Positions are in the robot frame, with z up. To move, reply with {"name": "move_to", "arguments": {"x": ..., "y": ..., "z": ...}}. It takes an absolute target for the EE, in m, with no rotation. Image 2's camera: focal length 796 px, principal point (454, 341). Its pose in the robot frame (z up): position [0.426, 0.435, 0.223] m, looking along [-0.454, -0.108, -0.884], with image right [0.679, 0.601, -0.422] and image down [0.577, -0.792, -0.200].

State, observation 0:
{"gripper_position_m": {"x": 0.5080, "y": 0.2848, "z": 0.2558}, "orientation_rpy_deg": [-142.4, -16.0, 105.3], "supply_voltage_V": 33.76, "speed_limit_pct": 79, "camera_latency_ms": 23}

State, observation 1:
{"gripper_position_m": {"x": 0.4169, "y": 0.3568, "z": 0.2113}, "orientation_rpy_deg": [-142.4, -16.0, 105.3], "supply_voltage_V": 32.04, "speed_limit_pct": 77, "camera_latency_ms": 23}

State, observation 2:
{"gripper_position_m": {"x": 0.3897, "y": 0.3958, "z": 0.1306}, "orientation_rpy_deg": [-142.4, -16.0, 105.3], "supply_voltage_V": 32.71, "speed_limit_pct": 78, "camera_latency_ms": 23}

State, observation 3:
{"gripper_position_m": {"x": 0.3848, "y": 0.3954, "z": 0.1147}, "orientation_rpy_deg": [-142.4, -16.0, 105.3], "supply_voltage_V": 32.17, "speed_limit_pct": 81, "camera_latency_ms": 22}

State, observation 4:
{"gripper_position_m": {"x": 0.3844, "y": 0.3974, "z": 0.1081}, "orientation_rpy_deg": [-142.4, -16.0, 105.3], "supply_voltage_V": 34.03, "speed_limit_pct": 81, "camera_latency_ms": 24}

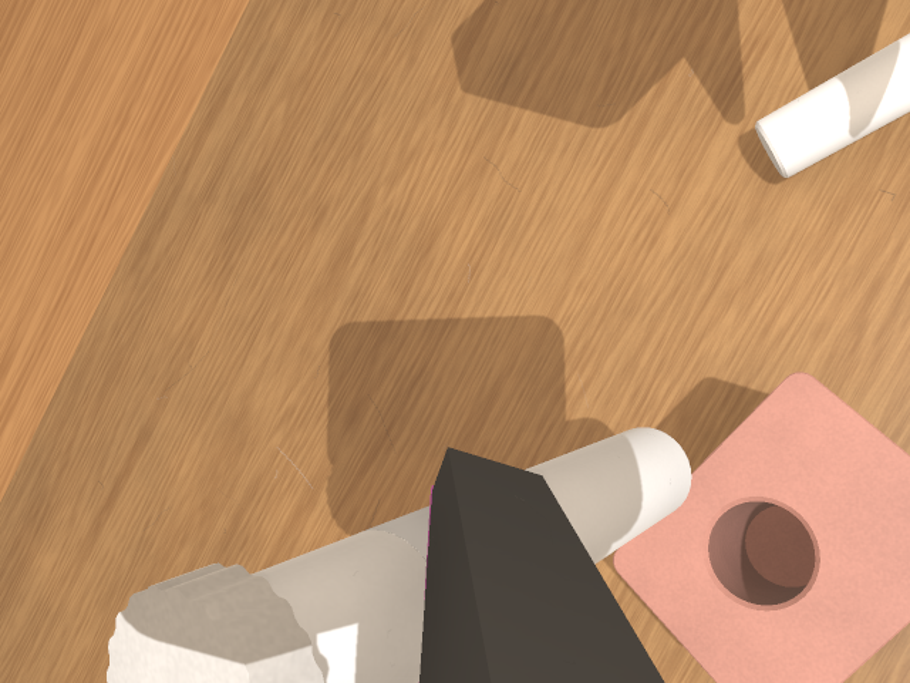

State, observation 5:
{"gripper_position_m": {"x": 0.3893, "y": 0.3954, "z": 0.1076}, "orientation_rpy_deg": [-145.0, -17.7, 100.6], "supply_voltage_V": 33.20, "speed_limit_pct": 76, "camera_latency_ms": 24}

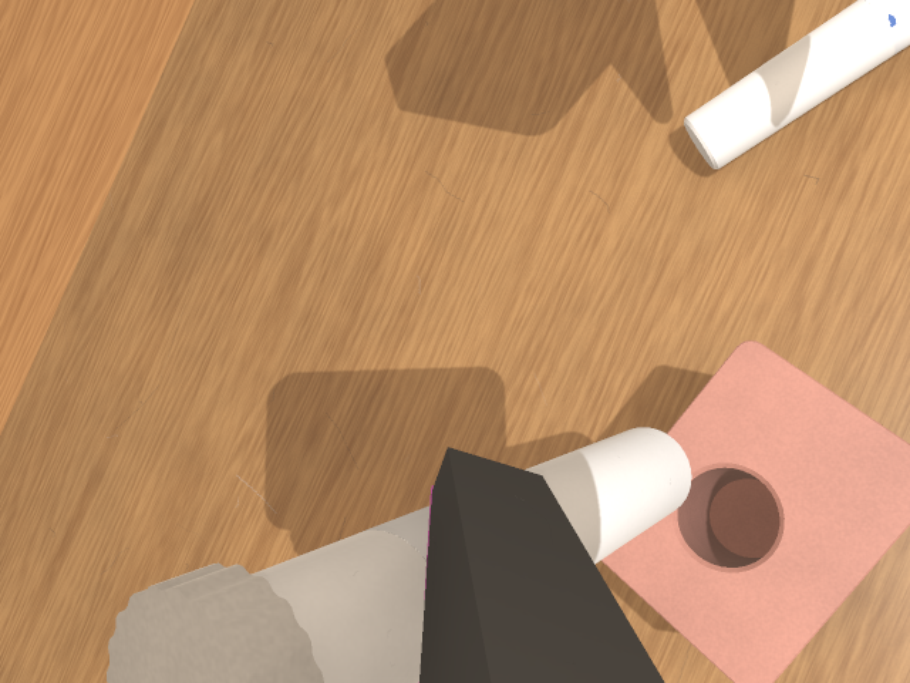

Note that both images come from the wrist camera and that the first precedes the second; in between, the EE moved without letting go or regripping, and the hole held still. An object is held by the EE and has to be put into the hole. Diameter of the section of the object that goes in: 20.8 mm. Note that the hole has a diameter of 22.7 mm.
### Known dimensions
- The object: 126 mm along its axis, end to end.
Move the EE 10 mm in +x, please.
{"name": "move_to", "arguments": {"x": 0.3993, "y": 0.3954, "z": 0.1076}}
